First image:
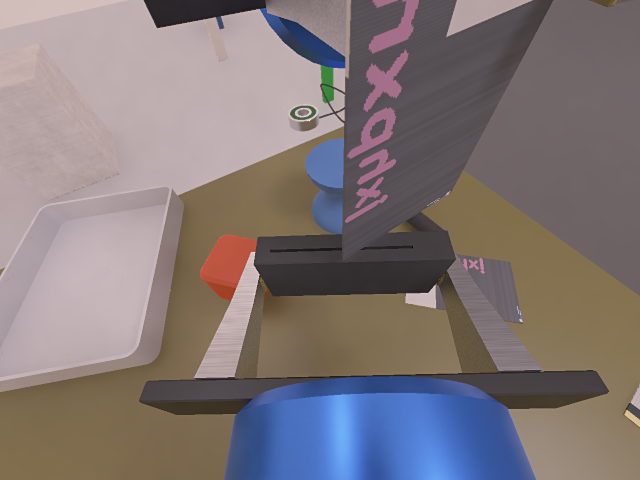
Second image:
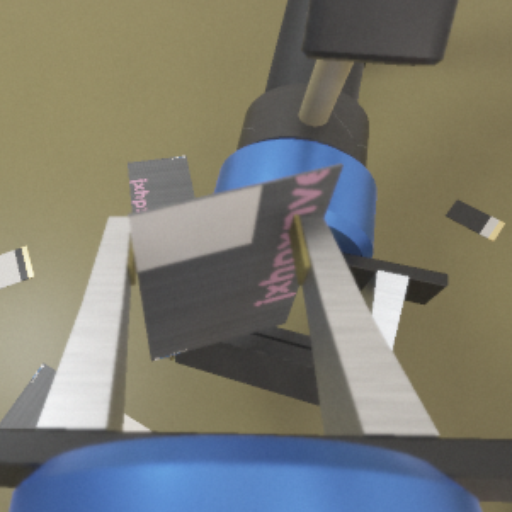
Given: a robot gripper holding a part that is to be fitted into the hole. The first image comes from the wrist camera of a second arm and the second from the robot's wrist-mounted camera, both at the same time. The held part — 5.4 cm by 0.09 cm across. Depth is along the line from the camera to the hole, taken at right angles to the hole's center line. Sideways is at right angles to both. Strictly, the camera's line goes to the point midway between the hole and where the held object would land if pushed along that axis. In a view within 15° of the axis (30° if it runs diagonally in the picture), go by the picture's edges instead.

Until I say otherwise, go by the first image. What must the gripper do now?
Roll the part 33° clockwise, as seen from its back end. Shift the part 20 mm left and 14 mm toward the camera. Then slide it straight in.
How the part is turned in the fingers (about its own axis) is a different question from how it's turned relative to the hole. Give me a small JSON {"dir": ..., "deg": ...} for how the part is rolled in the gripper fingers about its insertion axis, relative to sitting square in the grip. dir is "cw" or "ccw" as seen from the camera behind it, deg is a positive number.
{"dir": "ccw", "deg": 17}
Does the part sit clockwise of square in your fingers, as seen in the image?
No
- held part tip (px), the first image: [399, 223]
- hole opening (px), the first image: [340, 249]
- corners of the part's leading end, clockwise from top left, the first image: [344, 256], [446, 192], [448, 194], [346, 258]
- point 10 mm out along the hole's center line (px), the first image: [340, 234]
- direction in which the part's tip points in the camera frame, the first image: [0.06, 0.52, 0.85]
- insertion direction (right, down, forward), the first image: [0.06, 0.52, 0.85]
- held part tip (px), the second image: [219, 341]
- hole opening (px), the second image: [282, 341]
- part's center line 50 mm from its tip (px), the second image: [228, 270]
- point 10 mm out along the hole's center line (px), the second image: [286, 329]
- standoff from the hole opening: 3 mm
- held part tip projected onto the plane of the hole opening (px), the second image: [219, 344]
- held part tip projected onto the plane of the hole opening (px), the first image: [398, 228]
